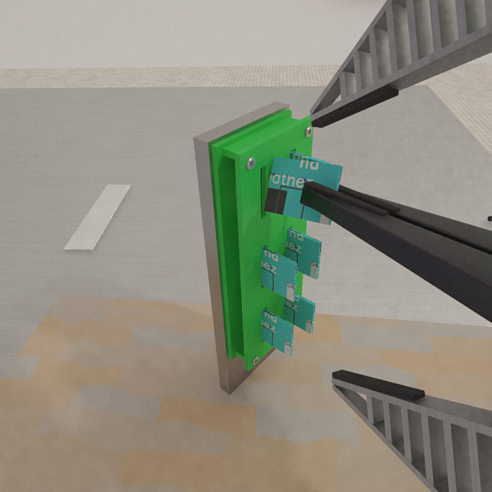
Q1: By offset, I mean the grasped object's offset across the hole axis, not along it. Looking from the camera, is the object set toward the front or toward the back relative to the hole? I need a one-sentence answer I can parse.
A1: It is set toward the front.
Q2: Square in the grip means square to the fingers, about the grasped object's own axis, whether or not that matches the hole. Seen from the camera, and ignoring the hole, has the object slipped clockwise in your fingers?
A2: Yes
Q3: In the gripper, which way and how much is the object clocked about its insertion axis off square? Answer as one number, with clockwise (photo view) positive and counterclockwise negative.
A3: 13°
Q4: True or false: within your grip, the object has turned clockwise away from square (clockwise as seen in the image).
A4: True
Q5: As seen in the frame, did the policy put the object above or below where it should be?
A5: Above
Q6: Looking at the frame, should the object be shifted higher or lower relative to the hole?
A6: Lower
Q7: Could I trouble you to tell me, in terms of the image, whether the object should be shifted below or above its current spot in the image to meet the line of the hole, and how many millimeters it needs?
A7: Below, 4.6 mm
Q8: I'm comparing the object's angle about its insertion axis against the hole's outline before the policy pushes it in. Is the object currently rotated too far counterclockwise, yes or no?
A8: No.
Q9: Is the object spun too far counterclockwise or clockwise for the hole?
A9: Clockwise
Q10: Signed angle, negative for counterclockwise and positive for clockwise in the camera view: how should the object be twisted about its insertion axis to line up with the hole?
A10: -30°
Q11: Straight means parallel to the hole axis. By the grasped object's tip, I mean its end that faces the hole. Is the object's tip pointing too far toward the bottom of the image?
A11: Yes
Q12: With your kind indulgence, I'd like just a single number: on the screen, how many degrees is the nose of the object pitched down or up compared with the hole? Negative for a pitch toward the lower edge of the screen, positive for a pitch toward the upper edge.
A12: -9°
